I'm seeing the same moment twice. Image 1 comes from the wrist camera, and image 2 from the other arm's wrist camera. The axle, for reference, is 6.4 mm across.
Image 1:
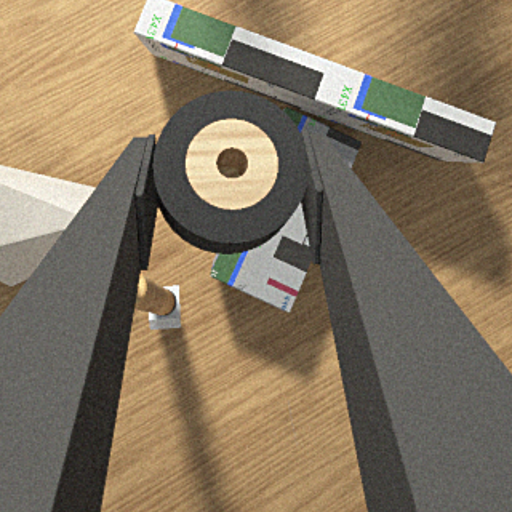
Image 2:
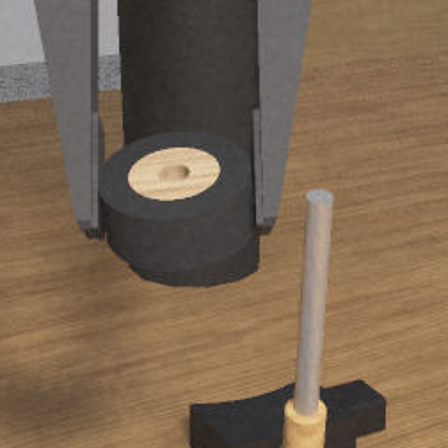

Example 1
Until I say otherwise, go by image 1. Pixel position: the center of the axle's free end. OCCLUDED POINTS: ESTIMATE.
(81, 269)
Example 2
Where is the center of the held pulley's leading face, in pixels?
(226, 180)
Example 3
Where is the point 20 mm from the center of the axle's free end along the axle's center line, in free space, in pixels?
(58, 259)
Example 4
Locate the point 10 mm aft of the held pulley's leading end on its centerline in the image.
(230, 168)
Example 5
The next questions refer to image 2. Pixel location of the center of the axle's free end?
(319, 196)
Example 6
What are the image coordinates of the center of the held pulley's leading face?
(181, 227)
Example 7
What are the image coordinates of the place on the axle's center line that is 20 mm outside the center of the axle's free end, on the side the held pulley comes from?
(324, 122)
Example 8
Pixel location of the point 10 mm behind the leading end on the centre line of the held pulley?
(176, 189)
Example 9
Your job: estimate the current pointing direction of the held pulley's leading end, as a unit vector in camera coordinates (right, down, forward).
[0.07, 0.83, 0.56]
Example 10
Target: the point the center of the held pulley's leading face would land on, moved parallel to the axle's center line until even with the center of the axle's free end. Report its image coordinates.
(181, 240)
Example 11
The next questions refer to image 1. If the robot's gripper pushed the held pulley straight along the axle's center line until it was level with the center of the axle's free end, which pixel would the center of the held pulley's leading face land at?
(227, 184)
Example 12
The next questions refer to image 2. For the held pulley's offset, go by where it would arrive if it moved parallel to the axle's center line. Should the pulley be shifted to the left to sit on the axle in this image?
No
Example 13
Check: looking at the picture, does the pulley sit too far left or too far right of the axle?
Too far left
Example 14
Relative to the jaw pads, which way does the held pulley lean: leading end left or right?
right
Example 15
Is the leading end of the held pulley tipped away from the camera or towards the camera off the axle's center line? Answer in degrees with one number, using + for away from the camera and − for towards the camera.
3
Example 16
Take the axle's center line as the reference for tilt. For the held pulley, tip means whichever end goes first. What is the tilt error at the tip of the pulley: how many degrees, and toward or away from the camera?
3° away from the camera
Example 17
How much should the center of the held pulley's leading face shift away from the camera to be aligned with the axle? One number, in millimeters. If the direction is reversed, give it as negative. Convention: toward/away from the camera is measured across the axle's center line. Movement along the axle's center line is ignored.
19.9
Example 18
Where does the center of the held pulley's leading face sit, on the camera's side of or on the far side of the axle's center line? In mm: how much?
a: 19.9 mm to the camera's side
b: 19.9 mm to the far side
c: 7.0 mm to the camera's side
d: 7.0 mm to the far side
a
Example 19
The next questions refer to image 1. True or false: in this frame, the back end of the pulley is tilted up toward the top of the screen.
True
